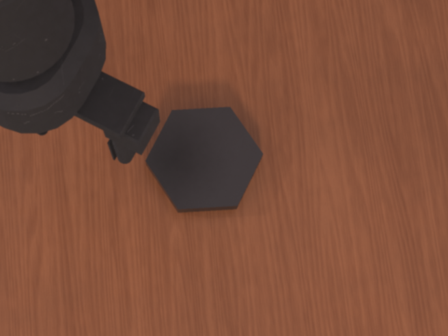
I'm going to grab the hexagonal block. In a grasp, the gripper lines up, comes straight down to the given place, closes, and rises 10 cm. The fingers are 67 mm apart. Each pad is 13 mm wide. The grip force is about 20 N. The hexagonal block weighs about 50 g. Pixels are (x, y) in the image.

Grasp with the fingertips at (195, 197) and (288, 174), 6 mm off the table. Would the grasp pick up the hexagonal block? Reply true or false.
false
